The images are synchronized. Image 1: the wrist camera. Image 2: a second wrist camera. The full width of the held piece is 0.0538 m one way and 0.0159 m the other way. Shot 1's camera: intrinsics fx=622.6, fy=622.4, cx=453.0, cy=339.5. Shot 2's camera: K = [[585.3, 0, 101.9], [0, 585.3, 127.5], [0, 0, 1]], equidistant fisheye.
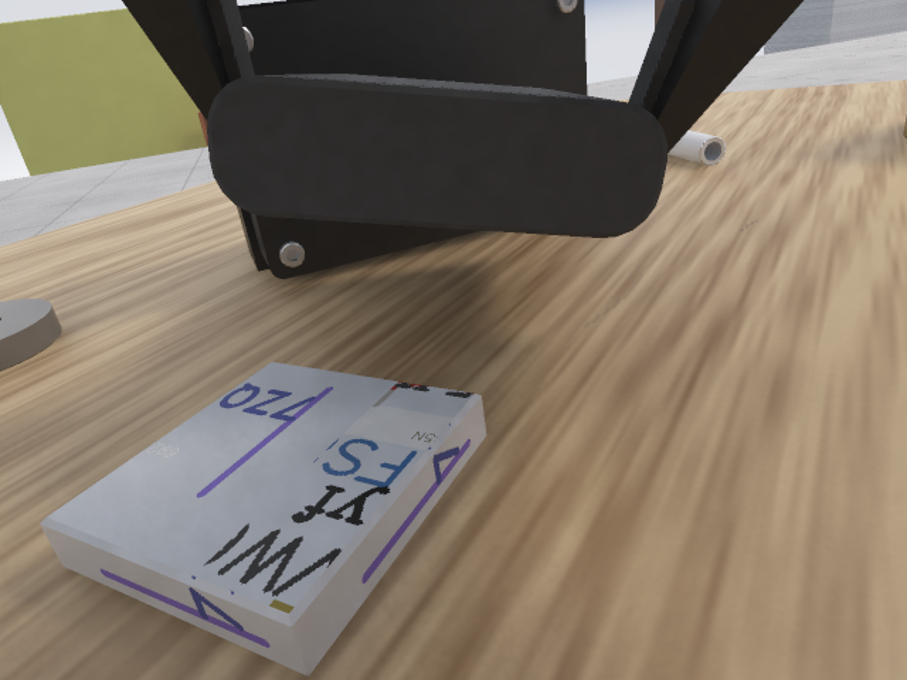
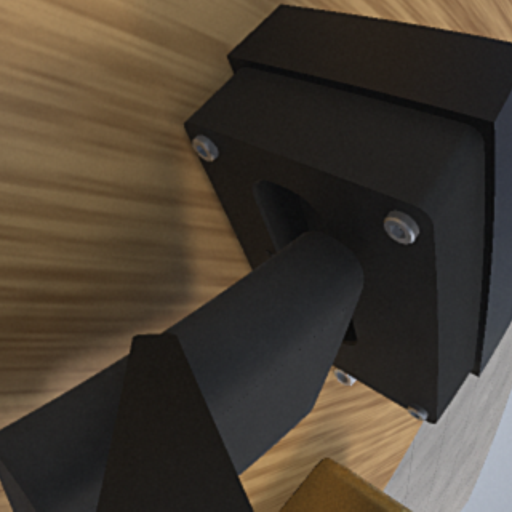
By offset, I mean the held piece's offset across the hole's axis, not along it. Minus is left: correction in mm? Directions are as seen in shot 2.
-7.8 mm
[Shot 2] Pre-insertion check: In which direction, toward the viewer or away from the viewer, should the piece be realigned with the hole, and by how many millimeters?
Toward the viewer, 1.4 mm
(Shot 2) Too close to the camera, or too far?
Too far.
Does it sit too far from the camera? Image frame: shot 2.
Yes.
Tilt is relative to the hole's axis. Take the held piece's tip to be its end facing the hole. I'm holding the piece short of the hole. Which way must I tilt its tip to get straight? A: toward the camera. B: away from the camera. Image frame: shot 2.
A
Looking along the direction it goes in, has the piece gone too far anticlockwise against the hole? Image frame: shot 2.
No
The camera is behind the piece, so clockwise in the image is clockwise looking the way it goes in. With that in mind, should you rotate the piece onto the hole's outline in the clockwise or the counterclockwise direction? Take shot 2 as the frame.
Rotate it in the counterclockwise direction.
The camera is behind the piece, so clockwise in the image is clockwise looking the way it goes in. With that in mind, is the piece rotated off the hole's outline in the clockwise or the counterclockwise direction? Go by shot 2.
It's rotated off in the clockwise direction.
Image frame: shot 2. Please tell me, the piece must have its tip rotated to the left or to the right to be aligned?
To the left.
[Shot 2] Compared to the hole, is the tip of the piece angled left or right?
Right.
